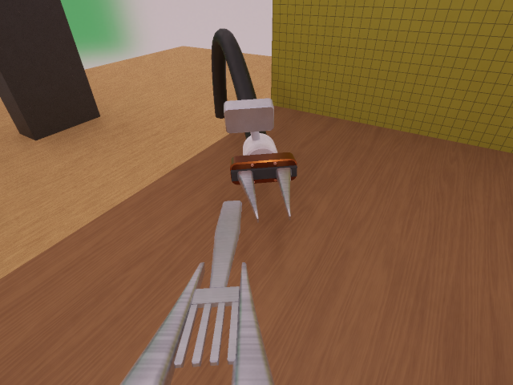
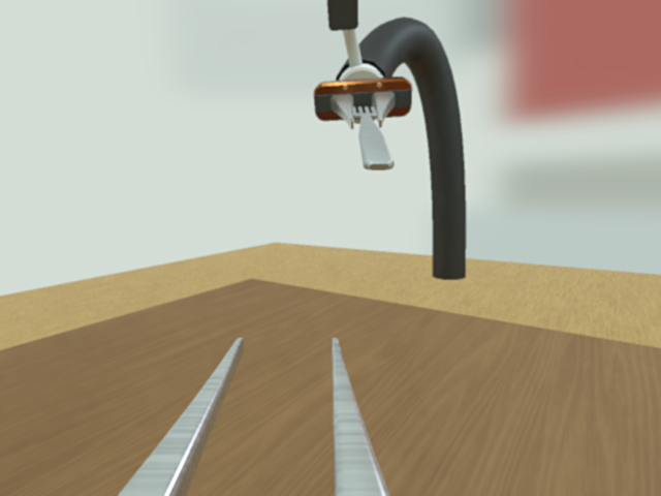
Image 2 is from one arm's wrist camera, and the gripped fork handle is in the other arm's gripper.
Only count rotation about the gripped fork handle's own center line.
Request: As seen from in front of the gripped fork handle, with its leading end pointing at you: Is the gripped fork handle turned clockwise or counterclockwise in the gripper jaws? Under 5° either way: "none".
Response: none
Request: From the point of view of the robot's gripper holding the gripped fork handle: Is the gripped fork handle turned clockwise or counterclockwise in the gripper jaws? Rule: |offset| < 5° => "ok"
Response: ok
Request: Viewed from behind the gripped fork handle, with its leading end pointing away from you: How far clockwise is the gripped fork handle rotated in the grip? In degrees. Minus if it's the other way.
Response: -3
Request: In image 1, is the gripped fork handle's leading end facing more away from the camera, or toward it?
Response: away
